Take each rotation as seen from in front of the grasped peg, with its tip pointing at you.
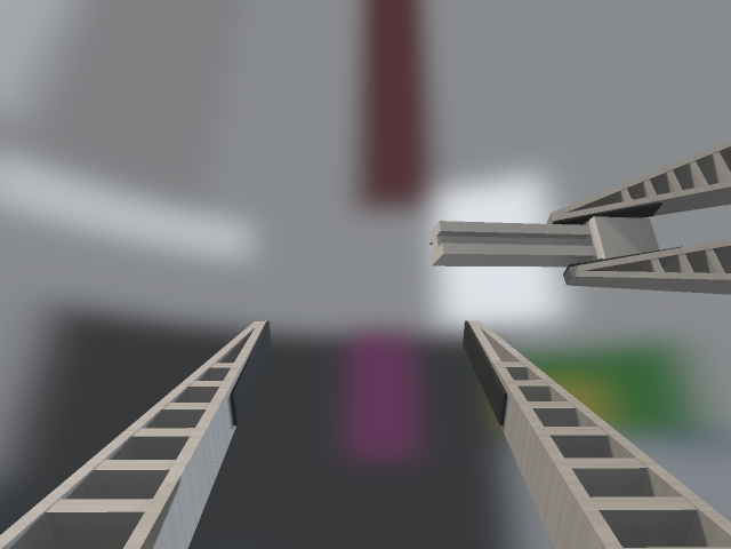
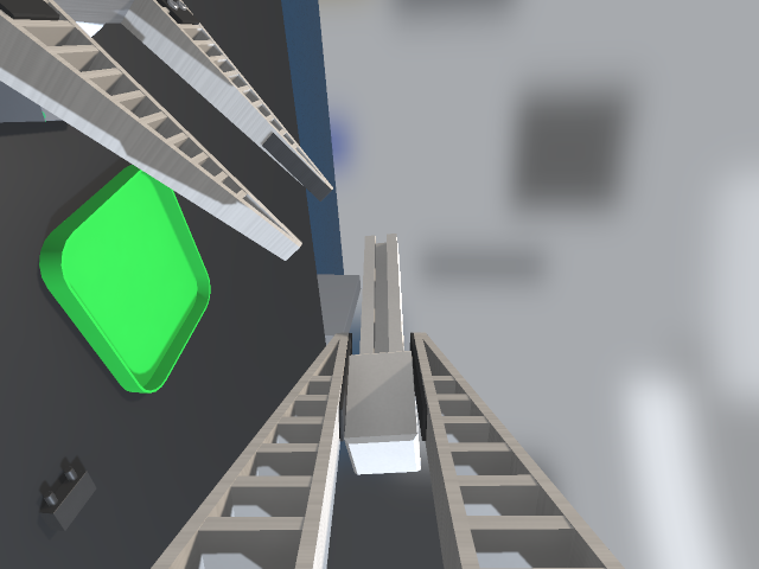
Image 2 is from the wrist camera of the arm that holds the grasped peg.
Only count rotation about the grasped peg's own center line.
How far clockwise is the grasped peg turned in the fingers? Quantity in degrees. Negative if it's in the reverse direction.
7

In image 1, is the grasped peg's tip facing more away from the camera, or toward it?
Toward
